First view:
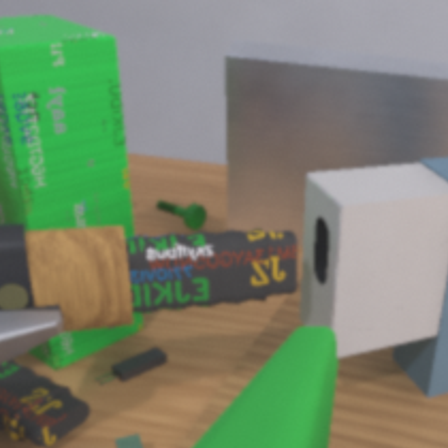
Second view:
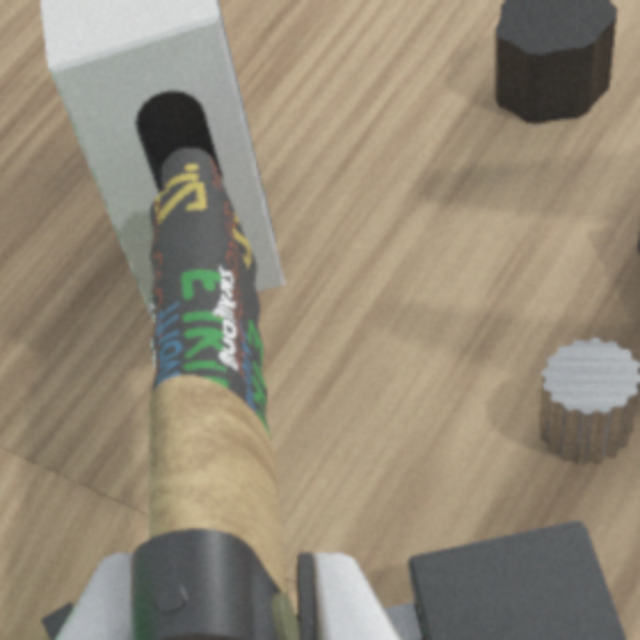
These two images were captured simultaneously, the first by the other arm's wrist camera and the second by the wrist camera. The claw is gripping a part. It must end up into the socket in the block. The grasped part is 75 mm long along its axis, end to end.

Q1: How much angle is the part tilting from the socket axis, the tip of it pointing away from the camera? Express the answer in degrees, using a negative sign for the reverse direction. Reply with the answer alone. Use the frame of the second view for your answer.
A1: 0

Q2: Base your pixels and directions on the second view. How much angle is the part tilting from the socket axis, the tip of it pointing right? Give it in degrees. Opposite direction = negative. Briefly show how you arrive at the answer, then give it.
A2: Tip at (202, 198)
50 mm back along its center line: (217, 495)
If it were straight, that would be at (266, 487)
The difference has a component of 49.7 px left
At about 8.76 px/mm, that's 49.7 / 8.76 = 5.7 mm
Its back end leans asin(5.7 / 50) = 7° that way, so its tip points right
Answer: 7

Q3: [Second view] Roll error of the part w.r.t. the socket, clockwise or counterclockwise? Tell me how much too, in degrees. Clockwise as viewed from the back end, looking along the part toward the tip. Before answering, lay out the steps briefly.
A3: Across its tip, its midline runs from (179, 205) to (226, 190)
Matched to the socket, that would run from (178, 203) to (227, 192)
So it's rolled about 7° counterclockwise
Answer: counterclockwise, 7 degrees

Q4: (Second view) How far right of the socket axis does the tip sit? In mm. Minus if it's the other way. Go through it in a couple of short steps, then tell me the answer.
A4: Tip at (202, 198), socket at (180, 153)
Gap along the axis ≈ 8.7 mm
Pushed straight in, it lands at (194, 157)
Its miss has a component of 12.1 px right
Scale that way ≈ 7.0 px/mm
Offset = 12.1 / 7.0 = 1.7 mm
Answer: 1.7

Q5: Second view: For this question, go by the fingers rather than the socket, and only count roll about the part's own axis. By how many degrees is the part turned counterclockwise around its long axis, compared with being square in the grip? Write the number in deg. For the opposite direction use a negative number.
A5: 19
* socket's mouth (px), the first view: (321, 251)
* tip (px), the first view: (294, 262)
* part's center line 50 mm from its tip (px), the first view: (96, 279)
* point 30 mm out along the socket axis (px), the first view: (215, 266)
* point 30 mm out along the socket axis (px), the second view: (212, 303)
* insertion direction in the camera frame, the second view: [-0.16, -0.83, 0.53]
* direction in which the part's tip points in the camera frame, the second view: [-0.05, -0.85, 0.52]
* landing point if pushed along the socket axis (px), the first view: (323, 258)

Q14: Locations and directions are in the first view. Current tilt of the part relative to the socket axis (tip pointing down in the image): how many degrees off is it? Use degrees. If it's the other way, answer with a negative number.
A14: 4

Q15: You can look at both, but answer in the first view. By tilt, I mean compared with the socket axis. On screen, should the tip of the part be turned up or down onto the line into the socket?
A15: up
